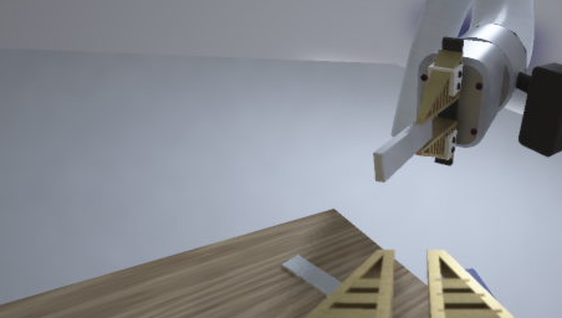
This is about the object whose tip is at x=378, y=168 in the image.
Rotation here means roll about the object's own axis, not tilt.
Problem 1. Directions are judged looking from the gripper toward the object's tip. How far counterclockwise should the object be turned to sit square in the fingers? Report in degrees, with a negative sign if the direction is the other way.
7
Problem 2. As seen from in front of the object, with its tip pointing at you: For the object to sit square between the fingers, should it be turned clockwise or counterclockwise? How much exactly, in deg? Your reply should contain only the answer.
7° clockwise
